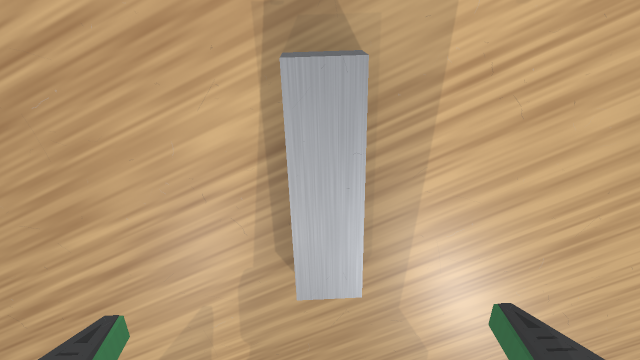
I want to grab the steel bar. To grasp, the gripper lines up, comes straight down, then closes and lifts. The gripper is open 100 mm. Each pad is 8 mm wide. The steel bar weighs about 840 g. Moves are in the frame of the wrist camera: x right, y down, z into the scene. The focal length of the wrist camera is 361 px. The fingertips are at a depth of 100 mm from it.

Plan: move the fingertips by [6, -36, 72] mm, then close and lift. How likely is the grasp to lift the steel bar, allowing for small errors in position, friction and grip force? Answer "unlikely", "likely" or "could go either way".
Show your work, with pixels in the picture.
Open fingertips: [221, 186] and [431, 182]
Their height above the table: 28 mm
Way in: clear.
Between the pads: nothing. They close 7 mm short of it.
Answer: unlikely

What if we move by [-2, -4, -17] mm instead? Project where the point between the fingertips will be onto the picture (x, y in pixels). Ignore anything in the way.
[302, 329]

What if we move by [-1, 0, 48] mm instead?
[311, 274]

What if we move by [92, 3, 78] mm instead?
[502, 264]

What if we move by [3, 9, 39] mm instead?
[322, 303]

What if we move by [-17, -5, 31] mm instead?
[267, 272]

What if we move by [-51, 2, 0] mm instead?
[126, 328]
